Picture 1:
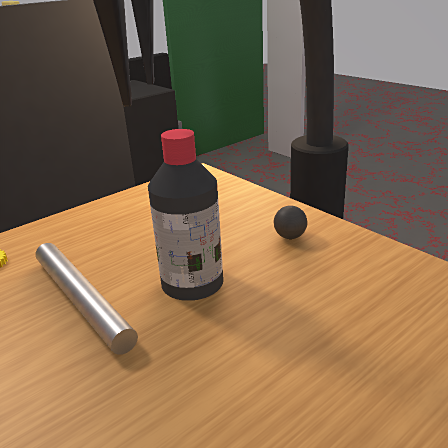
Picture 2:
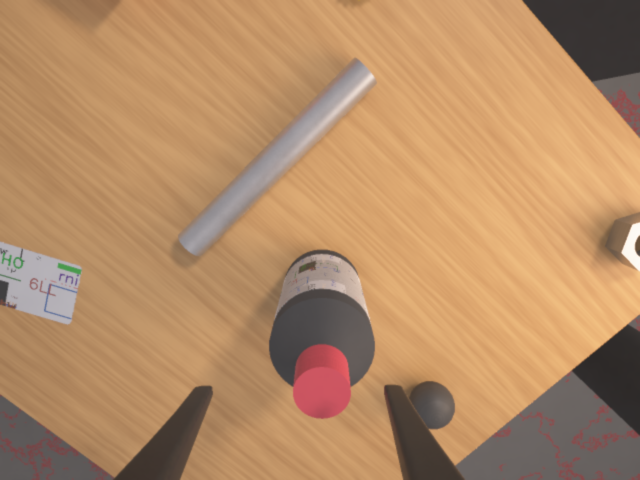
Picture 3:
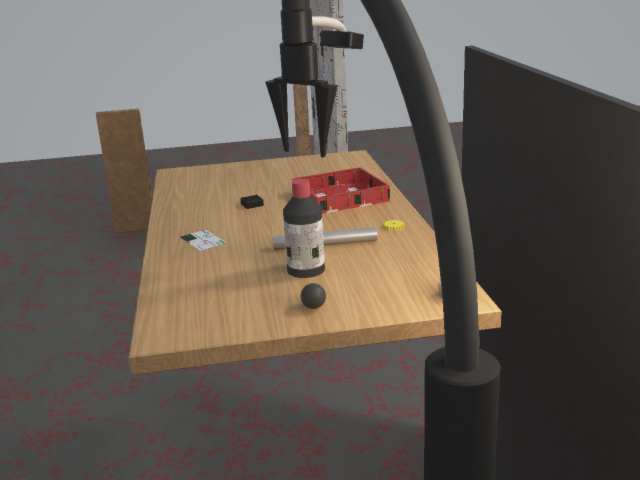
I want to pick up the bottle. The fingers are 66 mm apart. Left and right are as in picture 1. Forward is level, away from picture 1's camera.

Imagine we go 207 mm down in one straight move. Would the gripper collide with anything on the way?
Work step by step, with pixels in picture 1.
Path of the gripper's tip: [140, 93] to [167, 301]
Height above the table: 189 mm to -18 mm
After 151 mm, the body of the gripper hits the bottle at [161, 134].
Answer: Yes.
